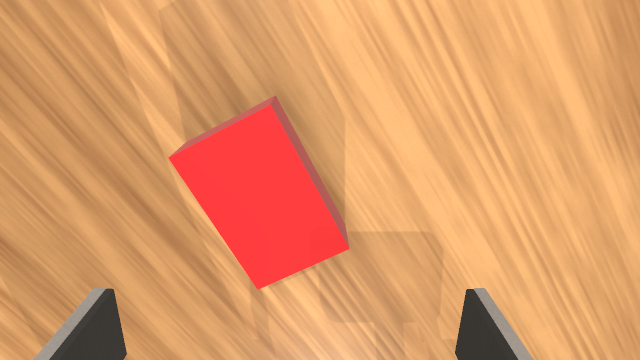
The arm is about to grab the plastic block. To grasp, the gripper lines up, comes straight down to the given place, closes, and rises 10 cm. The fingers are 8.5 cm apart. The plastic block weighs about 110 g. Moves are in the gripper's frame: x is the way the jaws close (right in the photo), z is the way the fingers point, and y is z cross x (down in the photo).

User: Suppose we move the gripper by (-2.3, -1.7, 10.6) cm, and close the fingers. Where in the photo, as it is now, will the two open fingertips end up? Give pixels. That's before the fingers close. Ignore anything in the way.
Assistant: (167, 142) and (342, 144)

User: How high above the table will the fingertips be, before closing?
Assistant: 1.5 cm

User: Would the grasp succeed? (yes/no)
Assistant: yes

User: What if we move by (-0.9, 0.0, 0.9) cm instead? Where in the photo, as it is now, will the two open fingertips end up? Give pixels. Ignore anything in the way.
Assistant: (102, 299) and (416, 299)
